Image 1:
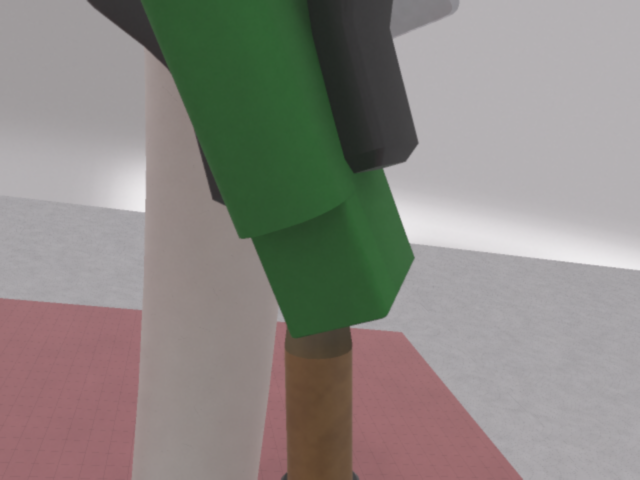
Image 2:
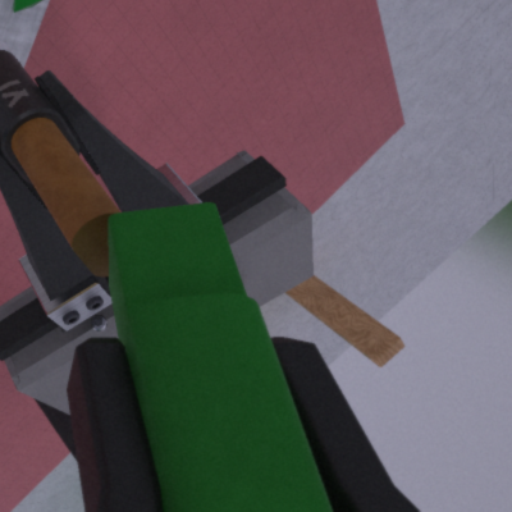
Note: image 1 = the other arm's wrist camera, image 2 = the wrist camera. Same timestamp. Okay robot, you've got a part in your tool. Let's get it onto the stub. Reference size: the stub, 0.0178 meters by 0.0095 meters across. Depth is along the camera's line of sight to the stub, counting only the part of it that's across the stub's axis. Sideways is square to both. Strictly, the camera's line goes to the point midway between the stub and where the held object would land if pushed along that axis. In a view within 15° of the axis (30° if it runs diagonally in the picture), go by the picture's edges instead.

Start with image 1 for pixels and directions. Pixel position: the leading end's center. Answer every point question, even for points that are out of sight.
(358, 296)

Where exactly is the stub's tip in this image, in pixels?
(318, 334)

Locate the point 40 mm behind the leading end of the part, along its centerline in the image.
(255, 25)

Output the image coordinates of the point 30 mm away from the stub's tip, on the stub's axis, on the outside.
(315, 125)

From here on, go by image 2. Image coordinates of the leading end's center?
(155, 248)

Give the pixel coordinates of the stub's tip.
(108, 247)

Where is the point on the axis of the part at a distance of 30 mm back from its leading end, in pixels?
(210, 467)

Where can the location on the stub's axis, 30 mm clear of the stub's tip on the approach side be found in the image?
(226, 422)

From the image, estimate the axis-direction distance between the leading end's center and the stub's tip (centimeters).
0.5 cm

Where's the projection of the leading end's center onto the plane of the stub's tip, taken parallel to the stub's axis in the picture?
(137, 223)

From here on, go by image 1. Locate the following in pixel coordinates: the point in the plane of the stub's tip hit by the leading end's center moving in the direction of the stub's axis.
(358, 331)

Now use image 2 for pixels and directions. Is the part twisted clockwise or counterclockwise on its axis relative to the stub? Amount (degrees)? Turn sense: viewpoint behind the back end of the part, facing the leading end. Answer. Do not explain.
Clockwise, 19 degrees

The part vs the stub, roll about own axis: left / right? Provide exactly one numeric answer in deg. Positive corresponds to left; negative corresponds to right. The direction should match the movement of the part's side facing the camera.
-19

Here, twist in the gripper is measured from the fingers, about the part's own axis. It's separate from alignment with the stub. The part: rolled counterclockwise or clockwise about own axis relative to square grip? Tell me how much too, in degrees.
Counterclockwise, 12 degrees

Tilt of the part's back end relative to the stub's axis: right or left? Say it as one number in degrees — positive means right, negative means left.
-20

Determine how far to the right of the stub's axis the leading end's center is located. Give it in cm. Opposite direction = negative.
0.6

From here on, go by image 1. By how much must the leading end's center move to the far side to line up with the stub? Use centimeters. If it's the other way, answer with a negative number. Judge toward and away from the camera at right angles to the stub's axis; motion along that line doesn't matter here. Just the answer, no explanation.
-0.1

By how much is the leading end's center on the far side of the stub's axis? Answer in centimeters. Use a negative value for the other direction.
0.1
